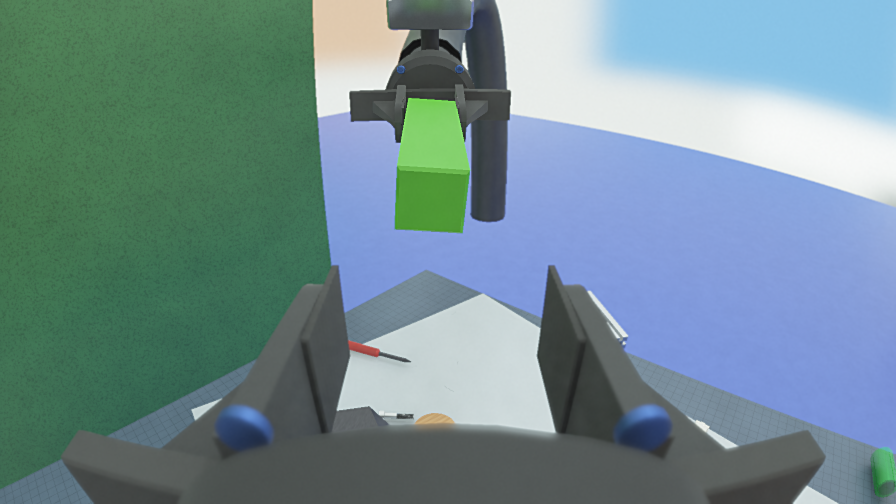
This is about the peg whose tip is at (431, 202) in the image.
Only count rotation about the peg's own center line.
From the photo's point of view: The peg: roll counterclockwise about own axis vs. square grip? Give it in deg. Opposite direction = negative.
-4
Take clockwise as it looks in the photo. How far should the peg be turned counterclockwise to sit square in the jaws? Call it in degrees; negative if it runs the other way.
4
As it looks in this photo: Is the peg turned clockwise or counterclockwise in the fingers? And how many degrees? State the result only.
4 degrees clockwise
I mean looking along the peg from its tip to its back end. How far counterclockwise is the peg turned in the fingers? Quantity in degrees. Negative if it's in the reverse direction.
-4
